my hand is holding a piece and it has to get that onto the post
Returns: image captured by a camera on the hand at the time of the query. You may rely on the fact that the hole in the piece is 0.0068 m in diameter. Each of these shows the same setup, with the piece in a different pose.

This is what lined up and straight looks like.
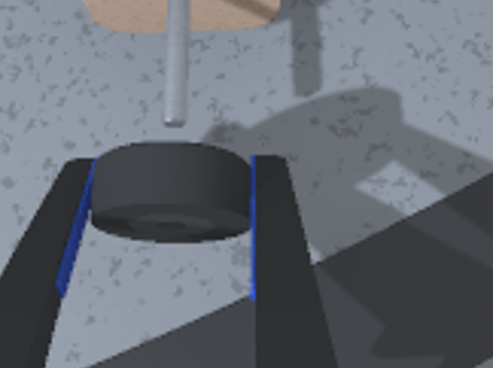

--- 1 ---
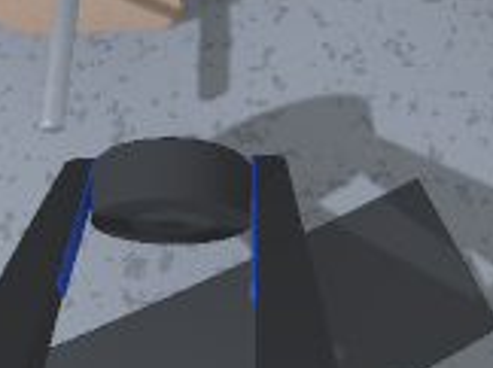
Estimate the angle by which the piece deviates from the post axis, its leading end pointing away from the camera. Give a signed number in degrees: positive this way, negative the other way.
2
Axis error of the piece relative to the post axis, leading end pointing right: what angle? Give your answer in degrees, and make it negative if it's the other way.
-1
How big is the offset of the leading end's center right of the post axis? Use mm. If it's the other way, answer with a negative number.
27
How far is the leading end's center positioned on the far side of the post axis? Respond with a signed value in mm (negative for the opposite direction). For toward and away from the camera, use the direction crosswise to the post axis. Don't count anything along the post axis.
4
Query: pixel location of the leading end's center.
[172, 167]
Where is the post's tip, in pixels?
[51, 129]

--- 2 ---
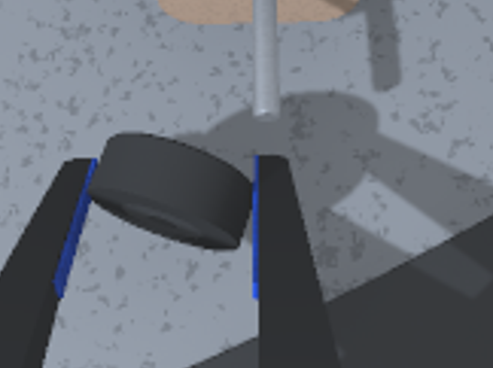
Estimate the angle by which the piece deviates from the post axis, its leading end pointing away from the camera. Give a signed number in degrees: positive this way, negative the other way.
-1
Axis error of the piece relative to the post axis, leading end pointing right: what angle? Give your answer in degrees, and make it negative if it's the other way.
18
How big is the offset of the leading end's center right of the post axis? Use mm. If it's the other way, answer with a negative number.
-18
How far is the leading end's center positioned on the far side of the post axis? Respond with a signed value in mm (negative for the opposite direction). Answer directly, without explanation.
9
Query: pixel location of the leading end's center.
[182, 167]
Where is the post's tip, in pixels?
[266, 117]

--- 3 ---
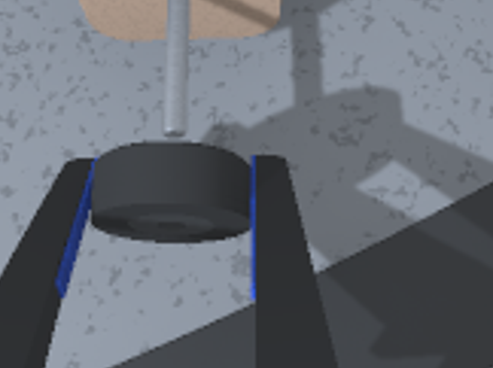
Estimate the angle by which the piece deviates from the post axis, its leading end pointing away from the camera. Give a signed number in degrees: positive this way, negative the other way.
0
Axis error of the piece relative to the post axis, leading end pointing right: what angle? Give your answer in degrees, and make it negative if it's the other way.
0
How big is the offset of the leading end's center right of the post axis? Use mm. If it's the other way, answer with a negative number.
0
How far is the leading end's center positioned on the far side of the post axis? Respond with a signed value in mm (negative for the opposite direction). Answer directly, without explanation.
0
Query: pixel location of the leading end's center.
[172, 168]
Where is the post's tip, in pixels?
[173, 135]

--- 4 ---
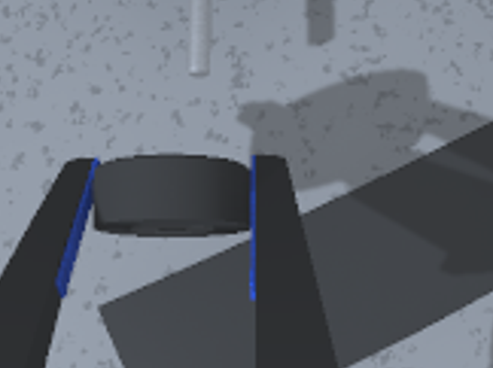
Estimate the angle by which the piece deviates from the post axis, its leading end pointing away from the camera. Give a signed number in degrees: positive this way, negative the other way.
-1
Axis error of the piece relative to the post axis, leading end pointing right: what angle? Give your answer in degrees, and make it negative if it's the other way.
-1
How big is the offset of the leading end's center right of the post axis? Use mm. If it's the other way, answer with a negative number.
-5
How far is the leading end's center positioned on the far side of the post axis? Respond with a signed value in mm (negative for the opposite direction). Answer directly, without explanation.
-8
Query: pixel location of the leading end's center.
[172, 170]
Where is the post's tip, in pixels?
[198, 74]

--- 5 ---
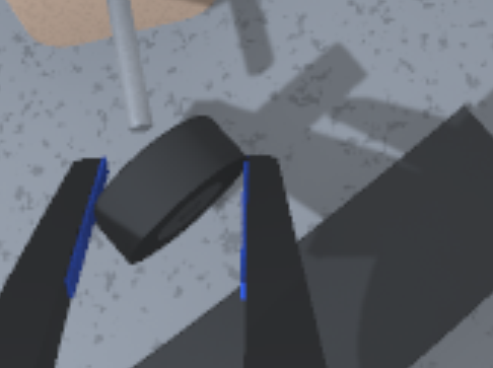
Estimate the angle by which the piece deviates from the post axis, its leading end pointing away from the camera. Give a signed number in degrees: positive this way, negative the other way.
-2
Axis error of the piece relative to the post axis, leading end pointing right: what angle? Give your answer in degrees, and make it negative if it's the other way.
-29
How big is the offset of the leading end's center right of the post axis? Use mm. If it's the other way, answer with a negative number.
0
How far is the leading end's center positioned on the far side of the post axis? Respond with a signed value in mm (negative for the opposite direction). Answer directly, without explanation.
2
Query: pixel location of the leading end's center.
[150, 168]
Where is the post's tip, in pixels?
[141, 128]
